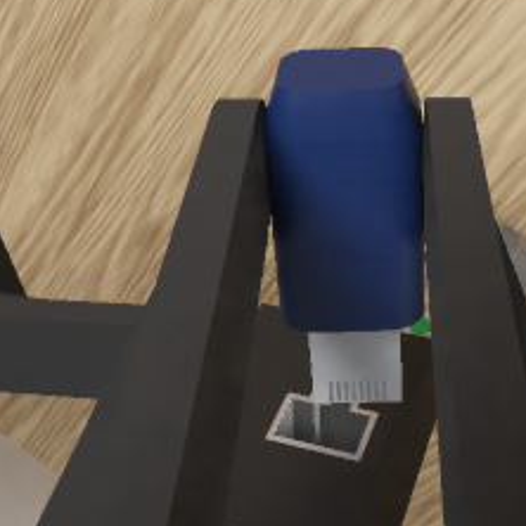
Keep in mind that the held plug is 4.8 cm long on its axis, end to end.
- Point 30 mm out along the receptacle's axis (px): [315, 257]

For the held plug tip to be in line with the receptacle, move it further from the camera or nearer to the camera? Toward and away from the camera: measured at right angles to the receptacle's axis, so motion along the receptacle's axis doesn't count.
Further

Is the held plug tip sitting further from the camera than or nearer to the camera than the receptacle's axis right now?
Nearer
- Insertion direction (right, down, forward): [0.00, 0.88, 0.48]
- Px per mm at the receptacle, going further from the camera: 5.5
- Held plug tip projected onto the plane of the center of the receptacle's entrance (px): [359, 435]

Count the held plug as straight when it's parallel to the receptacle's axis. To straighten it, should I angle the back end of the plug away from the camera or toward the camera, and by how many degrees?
Toward the camera, 2 degrees

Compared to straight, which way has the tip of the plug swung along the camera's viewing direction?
Toward the camera
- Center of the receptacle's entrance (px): [322, 425]

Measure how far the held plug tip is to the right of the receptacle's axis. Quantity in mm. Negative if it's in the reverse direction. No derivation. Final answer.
+5.2

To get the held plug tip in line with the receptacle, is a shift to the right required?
No
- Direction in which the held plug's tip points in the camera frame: [0.03, 0.90, 0.44]
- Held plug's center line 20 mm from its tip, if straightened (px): [356, 269]

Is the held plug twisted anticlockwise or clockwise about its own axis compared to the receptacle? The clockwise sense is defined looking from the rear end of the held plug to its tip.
Anticlockwise

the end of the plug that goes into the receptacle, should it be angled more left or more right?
left

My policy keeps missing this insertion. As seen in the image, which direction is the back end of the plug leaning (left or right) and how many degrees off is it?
Left, 2 degrees
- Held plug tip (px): [358, 385]
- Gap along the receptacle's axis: 9.6 mm
